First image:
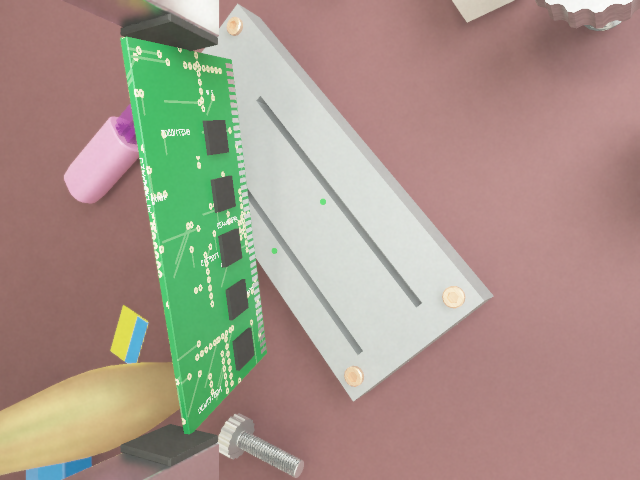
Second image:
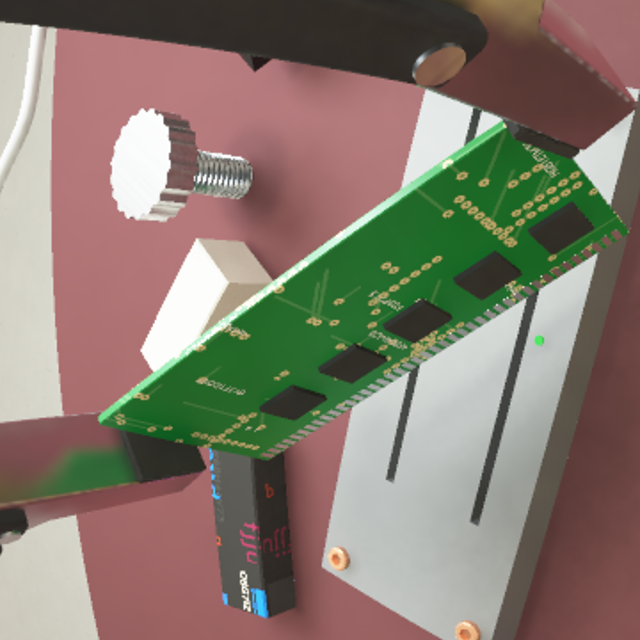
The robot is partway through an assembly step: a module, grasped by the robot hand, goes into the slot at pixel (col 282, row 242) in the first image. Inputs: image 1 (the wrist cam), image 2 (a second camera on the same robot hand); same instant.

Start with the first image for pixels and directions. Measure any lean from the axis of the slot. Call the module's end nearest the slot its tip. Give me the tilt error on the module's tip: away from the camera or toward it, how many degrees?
Away from the camera, 12°

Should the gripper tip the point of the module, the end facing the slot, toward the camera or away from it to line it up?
Toward the camera

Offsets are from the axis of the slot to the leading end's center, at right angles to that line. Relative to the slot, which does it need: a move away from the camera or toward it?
away

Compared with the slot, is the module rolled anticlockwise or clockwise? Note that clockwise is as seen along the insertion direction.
clockwise

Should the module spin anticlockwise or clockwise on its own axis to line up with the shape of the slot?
anticlockwise

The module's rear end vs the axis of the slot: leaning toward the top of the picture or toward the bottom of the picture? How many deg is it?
down, 12°

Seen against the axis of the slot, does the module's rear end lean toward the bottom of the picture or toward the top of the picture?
down

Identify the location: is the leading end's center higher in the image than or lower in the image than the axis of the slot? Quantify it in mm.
higher, 8.2 mm

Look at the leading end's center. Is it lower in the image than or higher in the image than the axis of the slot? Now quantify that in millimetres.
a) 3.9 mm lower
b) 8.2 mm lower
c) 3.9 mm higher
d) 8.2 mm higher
d
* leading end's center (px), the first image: (248, 214)
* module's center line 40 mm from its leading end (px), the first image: (166, 248)
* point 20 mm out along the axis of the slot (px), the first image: (243, 243)
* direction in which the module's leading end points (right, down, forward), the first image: [0.30, -0.22, 0.93]
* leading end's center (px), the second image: (431, 353)
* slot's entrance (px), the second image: (522, 334)
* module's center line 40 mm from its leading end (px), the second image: (292, 289)
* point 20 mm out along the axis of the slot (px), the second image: (468, 338)
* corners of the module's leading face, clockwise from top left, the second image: (273, 449), (616, 232), (620, 239), (275, 456)
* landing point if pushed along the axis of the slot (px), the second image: (489, 348)
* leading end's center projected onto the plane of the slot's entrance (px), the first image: (287, 217)
